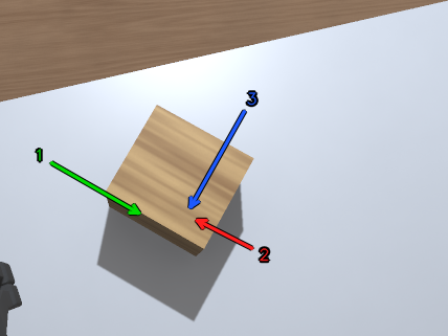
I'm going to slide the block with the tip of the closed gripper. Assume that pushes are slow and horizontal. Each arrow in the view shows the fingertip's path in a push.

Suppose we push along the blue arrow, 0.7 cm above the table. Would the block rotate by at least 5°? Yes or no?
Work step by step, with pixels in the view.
The push goes from (244, 111) to (190, 206).
In the view, it goes mostly down.
The center of mass is at (177, 183). Projected to the push's height, it's at (175, 189).
The push's line passes right of the center of mass.
Pushing down, right of the center of mass, turns it clockwise.
Answer: Yes
